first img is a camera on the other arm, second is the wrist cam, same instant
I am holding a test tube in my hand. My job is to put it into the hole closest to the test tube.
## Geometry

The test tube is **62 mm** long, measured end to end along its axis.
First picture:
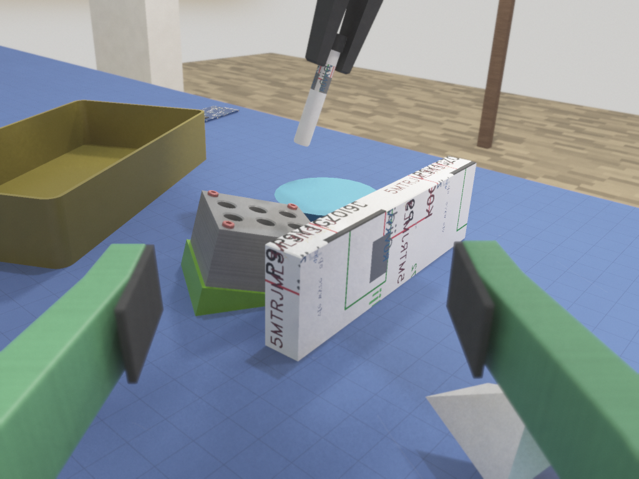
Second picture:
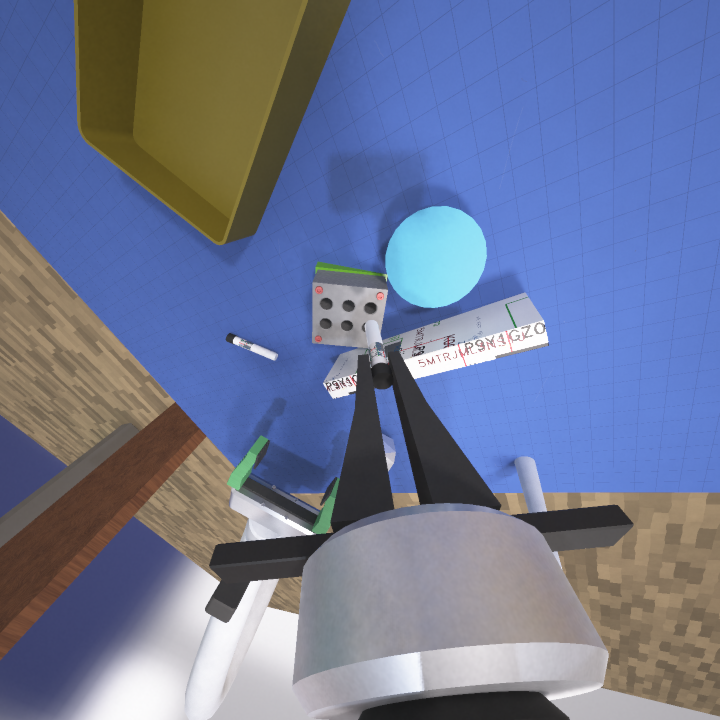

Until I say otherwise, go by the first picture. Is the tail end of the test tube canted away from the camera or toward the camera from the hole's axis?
away
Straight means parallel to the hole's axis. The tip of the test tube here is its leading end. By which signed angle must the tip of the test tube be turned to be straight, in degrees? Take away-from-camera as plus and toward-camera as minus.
+3°
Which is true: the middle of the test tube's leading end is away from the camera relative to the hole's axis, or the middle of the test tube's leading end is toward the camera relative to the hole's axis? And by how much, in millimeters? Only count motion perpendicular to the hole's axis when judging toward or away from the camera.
5 mm away
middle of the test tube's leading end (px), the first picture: (301, 143)
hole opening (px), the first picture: (287, 213)
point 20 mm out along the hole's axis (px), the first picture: (296, 181)
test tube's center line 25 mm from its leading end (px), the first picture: (315, 101)
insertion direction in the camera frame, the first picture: [-0.28, 0.90, 0.33]
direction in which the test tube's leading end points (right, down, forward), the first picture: [-0.32, 0.90, 0.28]
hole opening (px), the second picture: (370, 308)
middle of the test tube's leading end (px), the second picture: (371, 325)
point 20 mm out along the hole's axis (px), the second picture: (371, 319)
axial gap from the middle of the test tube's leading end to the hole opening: 40 mm
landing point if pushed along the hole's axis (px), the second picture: (369, 301)
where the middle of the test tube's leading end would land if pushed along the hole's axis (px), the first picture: (282, 209)
